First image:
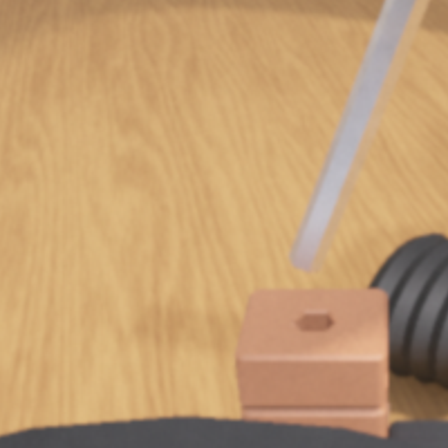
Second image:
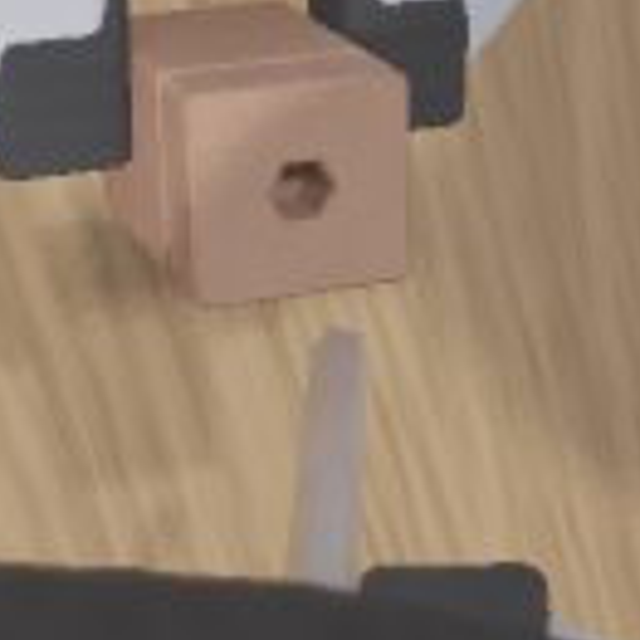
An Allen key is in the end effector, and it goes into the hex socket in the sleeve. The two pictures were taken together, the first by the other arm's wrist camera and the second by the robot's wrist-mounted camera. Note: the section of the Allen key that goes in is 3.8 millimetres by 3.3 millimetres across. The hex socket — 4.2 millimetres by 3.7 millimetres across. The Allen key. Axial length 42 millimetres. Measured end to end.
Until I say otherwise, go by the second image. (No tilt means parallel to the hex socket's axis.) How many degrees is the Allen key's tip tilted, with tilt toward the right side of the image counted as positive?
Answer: 21.9°
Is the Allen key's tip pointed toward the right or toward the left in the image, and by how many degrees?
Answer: Toward the right, 21.9°
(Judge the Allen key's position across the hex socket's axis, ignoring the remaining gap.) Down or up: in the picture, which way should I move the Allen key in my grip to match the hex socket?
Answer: up
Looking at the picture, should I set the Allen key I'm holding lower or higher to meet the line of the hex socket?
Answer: higher
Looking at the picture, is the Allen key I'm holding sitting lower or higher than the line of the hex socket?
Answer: lower
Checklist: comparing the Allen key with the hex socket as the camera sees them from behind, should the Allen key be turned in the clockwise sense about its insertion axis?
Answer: No
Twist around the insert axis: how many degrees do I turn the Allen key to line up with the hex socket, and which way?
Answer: 13.7°, counterclockwise
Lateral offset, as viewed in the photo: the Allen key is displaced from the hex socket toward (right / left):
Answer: Right
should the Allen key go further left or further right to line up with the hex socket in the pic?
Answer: further left
